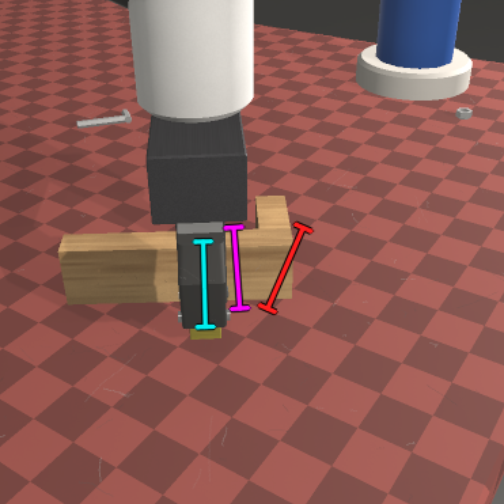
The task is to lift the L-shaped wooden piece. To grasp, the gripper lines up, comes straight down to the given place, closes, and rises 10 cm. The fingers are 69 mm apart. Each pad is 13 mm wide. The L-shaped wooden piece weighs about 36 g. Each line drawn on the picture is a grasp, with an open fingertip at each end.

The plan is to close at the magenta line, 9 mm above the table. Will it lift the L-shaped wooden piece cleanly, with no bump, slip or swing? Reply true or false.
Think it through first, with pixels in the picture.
Open fingertips: (233, 227) and (239, 308)
Way in: clear.
The fingers overlap it by 20 mm from their tips.
Width at the pads: 26 mm
Once gripped, the pads press on it head-on.
Weight: about 36 g
Center of mass: (201, 259), 18 mm horizontally from the middle of where it's gripped
The pads can hold that.
Answer: true
